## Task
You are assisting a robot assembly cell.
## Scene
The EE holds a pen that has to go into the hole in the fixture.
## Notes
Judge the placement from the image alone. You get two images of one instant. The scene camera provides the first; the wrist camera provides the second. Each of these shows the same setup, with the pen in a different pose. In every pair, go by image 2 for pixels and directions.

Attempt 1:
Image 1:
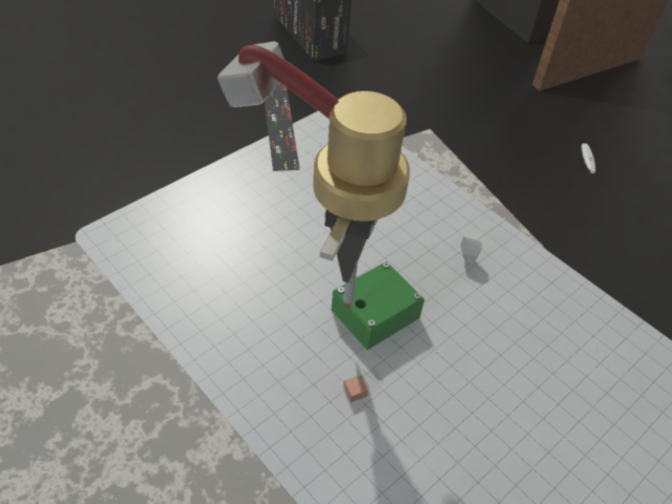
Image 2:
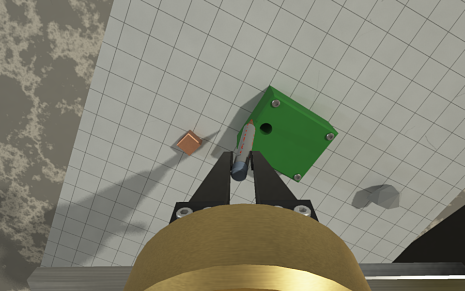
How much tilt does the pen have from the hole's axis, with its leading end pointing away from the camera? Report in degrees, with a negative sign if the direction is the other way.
0
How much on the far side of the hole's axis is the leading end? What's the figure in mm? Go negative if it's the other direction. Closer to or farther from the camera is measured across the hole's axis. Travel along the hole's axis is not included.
-10

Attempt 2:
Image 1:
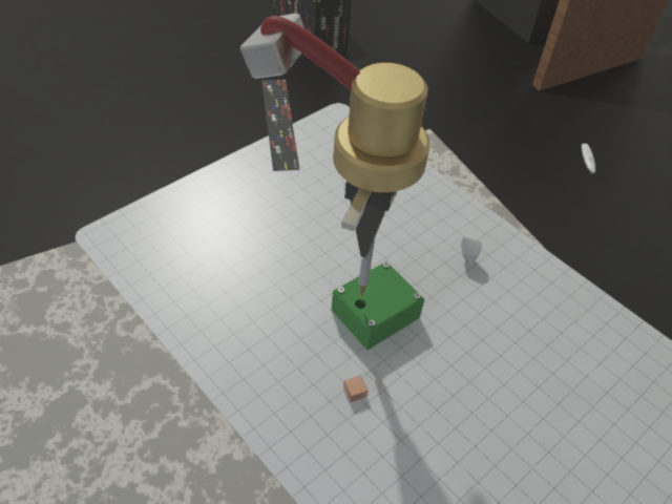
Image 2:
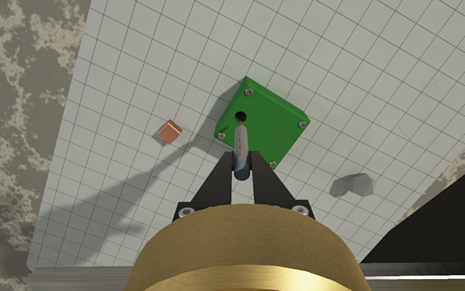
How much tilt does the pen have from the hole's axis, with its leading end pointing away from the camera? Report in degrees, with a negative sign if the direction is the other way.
0
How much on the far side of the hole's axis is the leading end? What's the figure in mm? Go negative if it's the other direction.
0

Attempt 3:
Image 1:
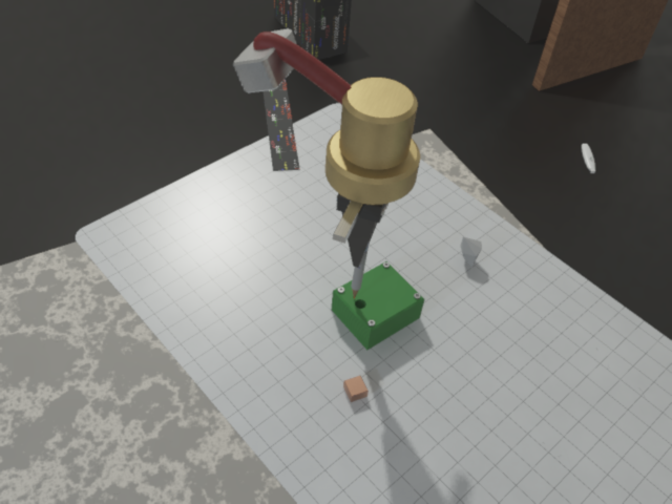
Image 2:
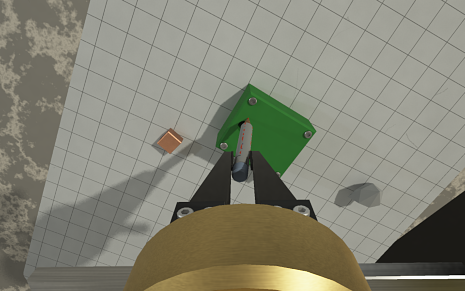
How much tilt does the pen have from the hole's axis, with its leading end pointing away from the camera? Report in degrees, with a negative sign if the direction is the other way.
-2
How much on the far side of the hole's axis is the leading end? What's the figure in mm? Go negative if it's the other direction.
-7

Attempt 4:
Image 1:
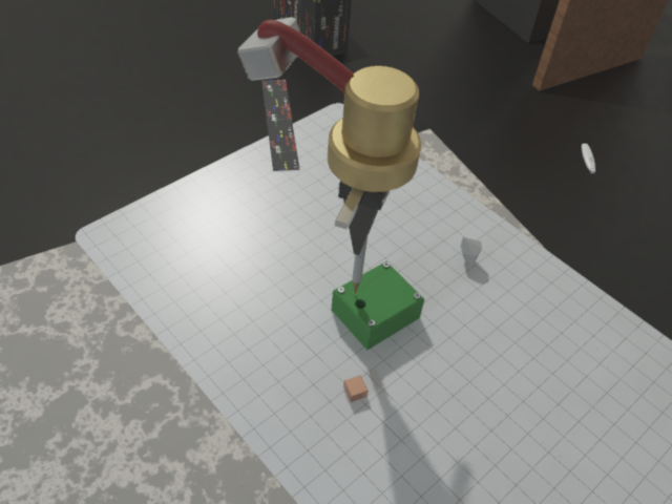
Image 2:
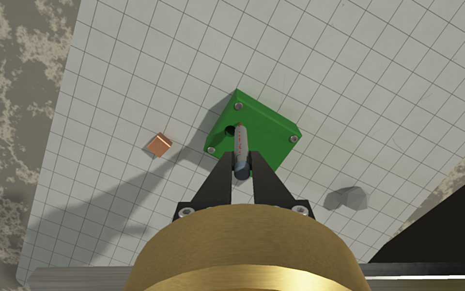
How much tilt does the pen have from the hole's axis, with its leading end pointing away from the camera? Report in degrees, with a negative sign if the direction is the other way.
0
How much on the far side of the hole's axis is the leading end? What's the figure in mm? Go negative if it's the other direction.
-9

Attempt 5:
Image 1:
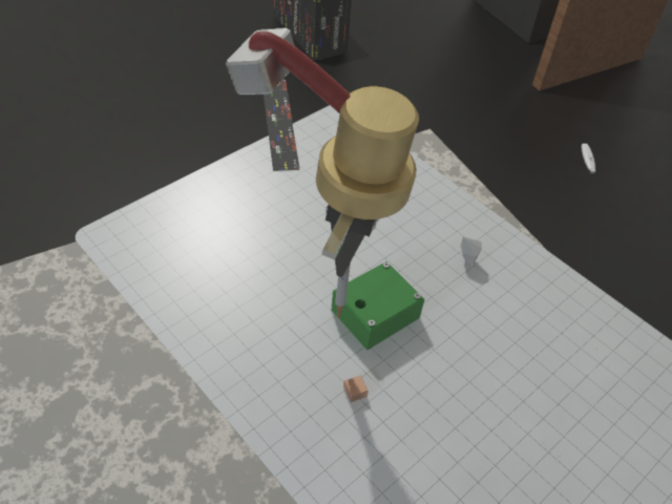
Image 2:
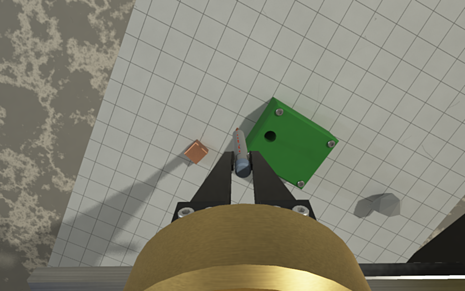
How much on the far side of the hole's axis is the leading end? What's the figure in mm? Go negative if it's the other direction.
-16
